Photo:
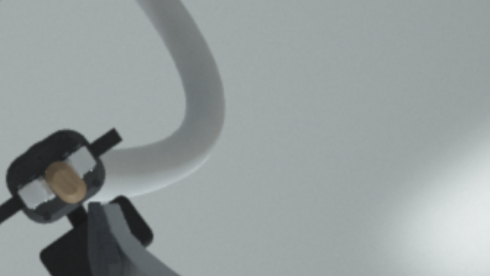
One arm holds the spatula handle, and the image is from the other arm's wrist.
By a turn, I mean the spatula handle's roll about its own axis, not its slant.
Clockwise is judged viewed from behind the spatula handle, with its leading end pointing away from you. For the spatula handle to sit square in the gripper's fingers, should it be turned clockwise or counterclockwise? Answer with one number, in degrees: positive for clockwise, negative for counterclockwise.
-8
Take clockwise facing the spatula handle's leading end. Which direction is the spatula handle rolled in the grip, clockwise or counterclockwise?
counterclockwise
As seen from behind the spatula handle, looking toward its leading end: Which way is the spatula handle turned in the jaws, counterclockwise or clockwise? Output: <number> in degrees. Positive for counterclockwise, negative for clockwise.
-8
